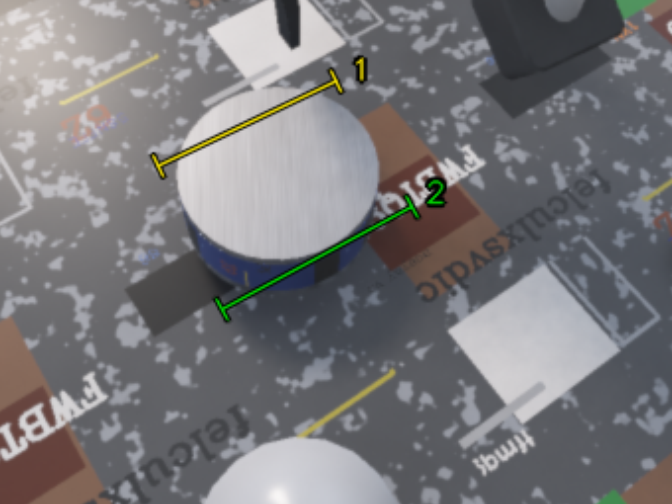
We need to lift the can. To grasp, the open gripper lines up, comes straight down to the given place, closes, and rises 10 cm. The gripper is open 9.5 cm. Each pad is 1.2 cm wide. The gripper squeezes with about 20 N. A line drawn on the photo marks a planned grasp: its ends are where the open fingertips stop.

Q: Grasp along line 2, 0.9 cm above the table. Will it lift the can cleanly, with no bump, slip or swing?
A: No
